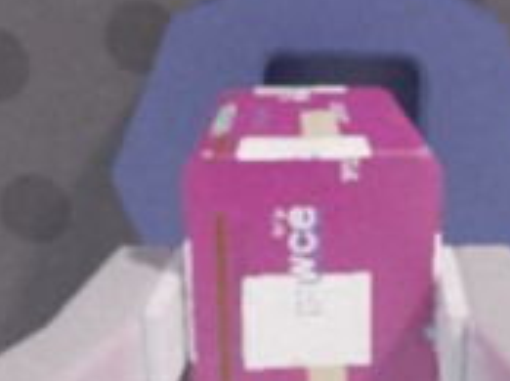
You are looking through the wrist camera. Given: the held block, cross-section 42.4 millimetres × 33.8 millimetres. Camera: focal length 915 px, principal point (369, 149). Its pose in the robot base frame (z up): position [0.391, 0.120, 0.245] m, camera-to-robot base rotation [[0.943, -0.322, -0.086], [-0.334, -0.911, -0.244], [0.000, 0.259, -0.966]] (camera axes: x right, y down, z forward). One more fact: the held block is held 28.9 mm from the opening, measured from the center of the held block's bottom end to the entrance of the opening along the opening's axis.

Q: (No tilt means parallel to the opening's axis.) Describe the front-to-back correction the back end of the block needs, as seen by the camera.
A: Leaning away from the camera

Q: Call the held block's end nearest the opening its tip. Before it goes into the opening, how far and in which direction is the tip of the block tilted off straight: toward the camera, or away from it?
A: 4° away from the camera

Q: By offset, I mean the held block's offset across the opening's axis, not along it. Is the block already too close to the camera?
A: No

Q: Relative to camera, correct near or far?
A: Near

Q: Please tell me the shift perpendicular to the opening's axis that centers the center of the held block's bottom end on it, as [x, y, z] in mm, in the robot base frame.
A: [5.2, -1.5, 0.0]

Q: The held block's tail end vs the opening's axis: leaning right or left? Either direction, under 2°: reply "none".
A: right

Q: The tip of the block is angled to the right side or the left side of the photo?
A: It is angled to the left side.

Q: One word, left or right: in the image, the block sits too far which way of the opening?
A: left

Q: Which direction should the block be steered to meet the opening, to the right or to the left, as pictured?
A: It should be steered to the right.

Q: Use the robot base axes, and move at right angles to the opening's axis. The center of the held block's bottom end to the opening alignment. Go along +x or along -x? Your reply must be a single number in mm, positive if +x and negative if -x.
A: 5.2

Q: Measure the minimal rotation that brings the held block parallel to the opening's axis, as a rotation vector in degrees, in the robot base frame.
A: [1, -5, 0]
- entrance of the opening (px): (339, 155)
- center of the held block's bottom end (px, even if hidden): (307, 196)
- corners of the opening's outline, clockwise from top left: (261, 57), (421, 61), (413, 247), (262, 244)
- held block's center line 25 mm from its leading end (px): (310, 234)
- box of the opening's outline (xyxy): [261, 57, 421, 247]
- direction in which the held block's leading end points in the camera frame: [-0.08, -0.21, 0.97]
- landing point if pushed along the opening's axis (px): (315, 156)
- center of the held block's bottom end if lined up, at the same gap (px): (335, 194)
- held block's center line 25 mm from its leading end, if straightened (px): (297, 241)
